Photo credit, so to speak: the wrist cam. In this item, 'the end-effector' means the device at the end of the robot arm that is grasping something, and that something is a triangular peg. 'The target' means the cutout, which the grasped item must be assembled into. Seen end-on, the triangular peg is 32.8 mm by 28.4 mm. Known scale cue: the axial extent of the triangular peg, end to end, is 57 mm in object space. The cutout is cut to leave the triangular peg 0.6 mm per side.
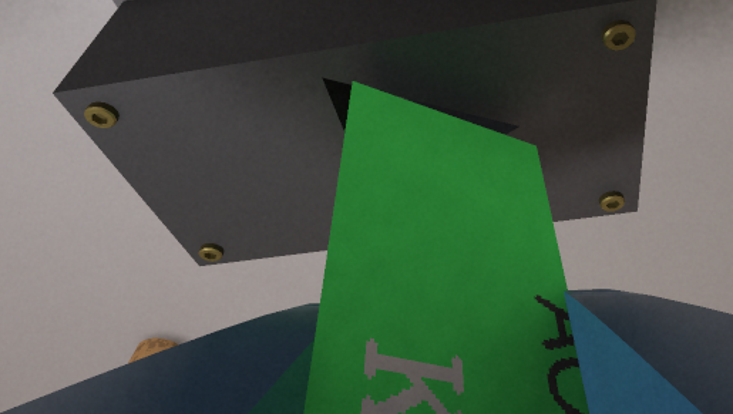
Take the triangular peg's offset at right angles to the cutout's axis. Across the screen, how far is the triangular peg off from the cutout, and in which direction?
3 mm to the right

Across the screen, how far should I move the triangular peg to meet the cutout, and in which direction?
3 mm to the left

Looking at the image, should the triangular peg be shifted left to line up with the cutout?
Yes

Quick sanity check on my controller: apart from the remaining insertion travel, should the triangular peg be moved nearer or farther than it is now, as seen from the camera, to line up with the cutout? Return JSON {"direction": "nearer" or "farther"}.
{"direction": "farther"}

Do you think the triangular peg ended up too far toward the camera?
Yes

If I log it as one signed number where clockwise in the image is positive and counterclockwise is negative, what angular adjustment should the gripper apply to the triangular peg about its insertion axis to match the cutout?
-7°
